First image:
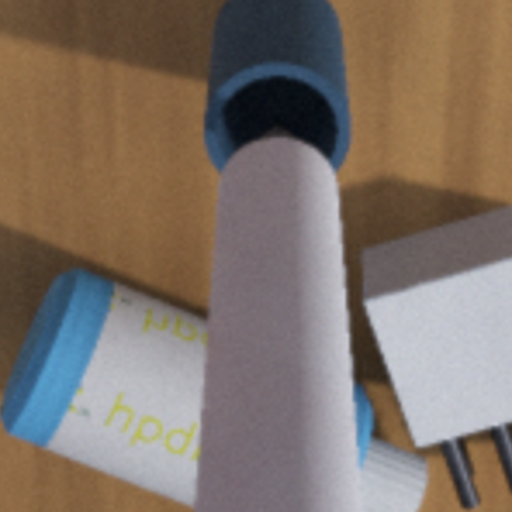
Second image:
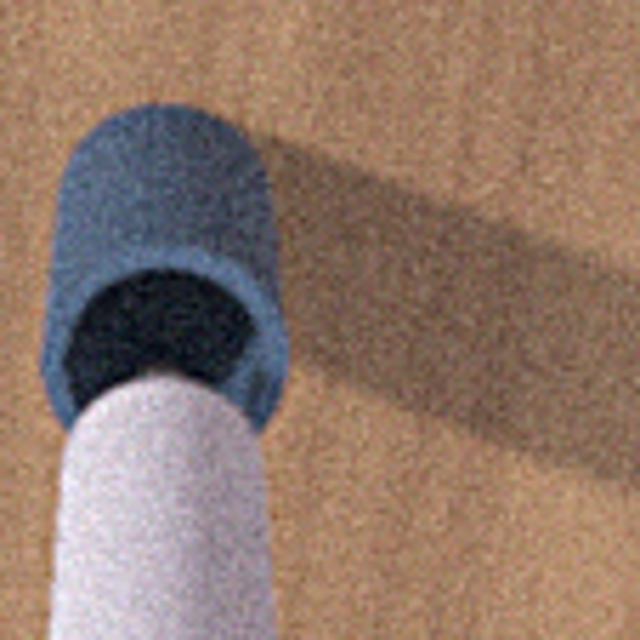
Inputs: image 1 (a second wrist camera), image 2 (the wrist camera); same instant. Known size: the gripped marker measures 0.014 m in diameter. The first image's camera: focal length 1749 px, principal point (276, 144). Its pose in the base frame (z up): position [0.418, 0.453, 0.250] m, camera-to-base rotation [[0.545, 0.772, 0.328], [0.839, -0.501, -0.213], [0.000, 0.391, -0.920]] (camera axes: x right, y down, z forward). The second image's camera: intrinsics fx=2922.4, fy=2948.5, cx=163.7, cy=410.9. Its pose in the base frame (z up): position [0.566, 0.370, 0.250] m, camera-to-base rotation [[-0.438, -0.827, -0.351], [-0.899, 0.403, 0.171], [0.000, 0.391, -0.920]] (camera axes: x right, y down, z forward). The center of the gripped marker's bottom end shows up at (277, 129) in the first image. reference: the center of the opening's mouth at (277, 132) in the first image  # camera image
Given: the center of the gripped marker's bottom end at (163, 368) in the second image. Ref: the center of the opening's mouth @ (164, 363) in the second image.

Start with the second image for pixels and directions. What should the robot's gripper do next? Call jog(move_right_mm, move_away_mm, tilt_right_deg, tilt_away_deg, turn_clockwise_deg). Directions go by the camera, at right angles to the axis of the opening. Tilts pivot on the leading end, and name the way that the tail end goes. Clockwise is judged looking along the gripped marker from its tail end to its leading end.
jog(0.1, -0.4, 0, 0, 0)
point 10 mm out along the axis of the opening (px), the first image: (277, 163)
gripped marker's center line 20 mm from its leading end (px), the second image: (163, 477)
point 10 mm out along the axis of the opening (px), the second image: (164, 415)
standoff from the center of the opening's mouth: 0.02 cm
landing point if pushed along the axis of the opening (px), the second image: (163, 368)
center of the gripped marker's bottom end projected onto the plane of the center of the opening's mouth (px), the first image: (277, 129)
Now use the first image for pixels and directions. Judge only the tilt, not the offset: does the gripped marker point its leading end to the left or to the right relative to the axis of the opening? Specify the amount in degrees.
0°
